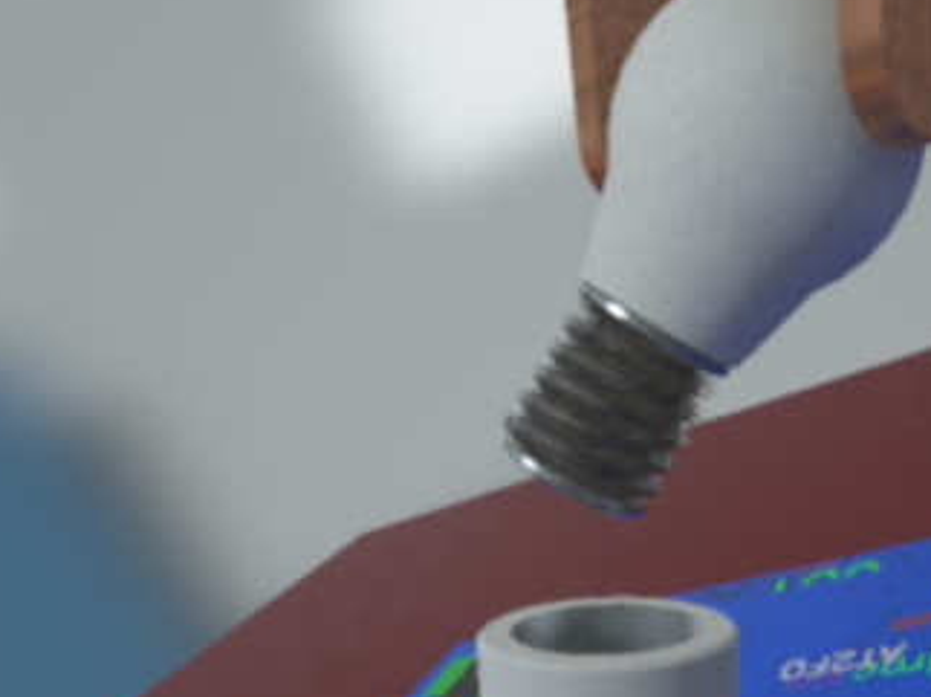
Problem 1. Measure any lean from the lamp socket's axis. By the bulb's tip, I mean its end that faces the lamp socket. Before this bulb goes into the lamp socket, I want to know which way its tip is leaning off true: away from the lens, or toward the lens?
Away from the lens
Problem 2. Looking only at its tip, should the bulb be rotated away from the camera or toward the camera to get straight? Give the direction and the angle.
Toward the camera, 9°
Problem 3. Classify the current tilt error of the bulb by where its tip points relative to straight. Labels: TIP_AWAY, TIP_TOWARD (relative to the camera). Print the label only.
TIP_AWAY
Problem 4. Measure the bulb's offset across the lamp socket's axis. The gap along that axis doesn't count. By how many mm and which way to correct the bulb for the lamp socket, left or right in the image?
2.5 mm right
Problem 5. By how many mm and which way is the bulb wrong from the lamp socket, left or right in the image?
2.5 mm left
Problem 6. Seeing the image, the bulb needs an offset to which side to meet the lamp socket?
The right
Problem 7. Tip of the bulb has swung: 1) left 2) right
1
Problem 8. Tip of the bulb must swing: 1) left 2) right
2
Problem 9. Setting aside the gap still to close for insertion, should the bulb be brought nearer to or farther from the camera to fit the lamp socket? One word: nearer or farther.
nearer
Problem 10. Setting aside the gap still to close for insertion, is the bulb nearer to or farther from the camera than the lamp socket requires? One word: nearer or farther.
farther
